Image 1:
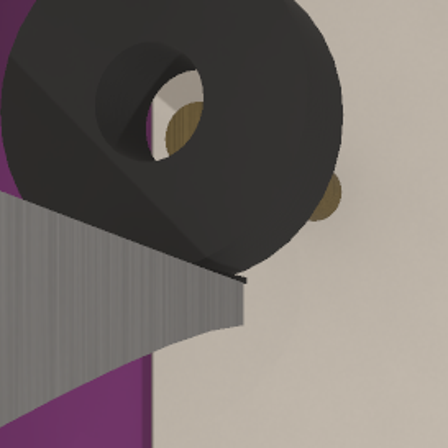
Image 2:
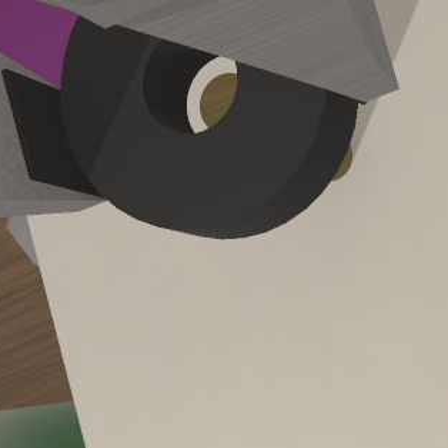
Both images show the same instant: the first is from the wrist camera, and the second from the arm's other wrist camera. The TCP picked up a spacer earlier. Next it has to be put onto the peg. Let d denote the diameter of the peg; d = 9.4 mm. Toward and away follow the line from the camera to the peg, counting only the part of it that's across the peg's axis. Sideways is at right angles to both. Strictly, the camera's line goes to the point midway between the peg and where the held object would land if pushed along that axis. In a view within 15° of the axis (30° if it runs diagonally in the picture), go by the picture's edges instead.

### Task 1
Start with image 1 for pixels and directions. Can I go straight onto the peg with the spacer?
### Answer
Yes. It's lined up and straight, so push it straight on.
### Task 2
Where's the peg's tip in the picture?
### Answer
[197, 137]
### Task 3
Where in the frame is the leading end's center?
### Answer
[195, 125]
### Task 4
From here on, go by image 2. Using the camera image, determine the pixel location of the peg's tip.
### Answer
[227, 104]
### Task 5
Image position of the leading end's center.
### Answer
[230, 102]
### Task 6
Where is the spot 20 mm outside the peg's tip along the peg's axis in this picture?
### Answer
[158, 68]
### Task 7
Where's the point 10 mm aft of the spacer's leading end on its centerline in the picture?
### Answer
[197, 85]
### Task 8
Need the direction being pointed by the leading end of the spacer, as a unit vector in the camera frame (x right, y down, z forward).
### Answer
[0.25, 0.00, 0.97]
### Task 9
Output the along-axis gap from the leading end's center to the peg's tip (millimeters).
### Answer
1.7 mm
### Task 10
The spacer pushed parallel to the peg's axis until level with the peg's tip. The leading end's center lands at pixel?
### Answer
[235, 105]
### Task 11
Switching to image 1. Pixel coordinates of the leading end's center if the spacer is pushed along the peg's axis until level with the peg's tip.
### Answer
[201, 128]
